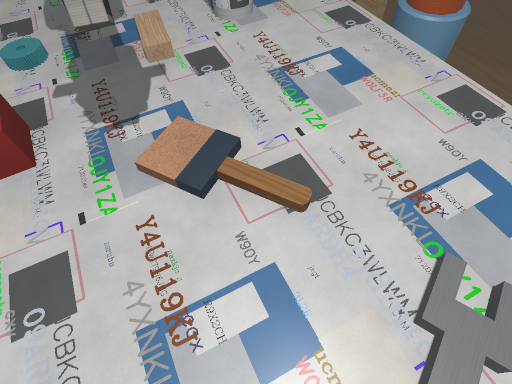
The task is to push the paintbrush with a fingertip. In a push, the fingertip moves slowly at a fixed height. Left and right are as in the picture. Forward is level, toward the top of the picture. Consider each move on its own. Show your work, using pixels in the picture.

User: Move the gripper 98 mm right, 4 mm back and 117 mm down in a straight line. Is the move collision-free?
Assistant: Path of the gripper's tip: [95, 26] to [253, 149]
Height above the table: 116 mm to -1 mm
After 127 mm, a finger hits the paintbrush at [226, 132].
Answer: No.

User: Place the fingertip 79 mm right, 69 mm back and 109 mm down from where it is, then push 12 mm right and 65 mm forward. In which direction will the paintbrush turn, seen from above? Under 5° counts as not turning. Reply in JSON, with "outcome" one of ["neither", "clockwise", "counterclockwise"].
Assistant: Center of mass: [211, 162]
Path: [229, 202] to [246, 142]
Looking along the push, its line passes 26 mm right of the center of mass.
Pushing on the right turns it counterclockwise.
Answer: {"outcome": "counterclockwise"}

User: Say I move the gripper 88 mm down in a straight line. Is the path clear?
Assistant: Path of the gripper's tip: [95, 26] to [142, 126]
Height above the table: 116 mm to 28 mm
Nothing is in the way.
Answer: Yes.

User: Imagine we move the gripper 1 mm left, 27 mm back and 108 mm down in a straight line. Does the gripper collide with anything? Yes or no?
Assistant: Path of the gripper's tip: [95, 26] to [142, 164]
Height above the table: 116 mm to 9 mm
After 102 mm, a finger hits the paintbrush at [145, 150].
Answer: Yes
